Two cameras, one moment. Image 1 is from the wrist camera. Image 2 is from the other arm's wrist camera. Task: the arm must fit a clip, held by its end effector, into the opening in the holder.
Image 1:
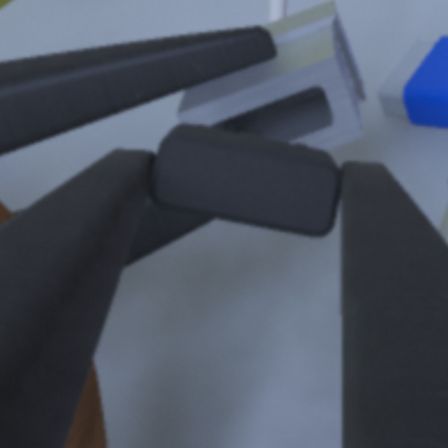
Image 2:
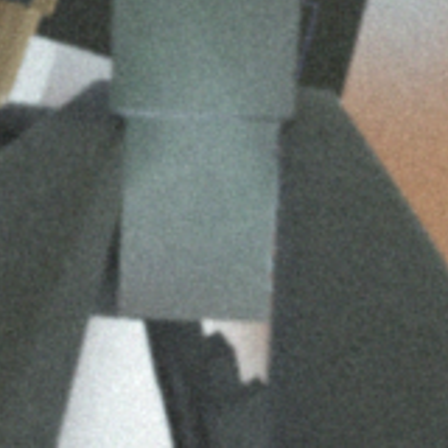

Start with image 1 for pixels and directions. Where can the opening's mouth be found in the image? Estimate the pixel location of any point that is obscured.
(270, 125)
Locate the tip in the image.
(248, 154)
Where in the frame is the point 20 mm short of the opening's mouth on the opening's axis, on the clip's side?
(267, 167)
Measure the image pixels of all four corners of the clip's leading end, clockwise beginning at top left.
(196, 123), (308, 144), (300, 186), (187, 165)
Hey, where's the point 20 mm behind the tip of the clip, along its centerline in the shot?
(247, 168)
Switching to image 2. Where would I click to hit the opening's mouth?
(205, 235)
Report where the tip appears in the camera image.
(200, 350)
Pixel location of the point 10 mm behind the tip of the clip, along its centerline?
(216, 422)
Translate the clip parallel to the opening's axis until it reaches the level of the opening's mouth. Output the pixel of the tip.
(205, 254)
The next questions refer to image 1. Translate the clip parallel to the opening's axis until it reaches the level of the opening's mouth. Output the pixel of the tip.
(251, 131)
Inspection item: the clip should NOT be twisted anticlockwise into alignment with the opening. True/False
False
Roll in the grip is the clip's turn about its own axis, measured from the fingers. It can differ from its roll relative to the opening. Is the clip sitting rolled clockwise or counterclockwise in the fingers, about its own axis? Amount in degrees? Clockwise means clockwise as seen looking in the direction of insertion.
8° clockwise
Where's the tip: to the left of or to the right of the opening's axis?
Left
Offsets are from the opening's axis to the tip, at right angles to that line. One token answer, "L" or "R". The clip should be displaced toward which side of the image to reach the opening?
R
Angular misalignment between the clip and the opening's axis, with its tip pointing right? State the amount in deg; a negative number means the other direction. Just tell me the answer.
-1
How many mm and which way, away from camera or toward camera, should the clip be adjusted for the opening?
1.3 mm toward the camera.
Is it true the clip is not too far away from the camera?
No
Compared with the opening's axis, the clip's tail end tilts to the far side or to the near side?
Near side
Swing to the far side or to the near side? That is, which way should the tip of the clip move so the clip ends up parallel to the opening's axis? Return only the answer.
Near side
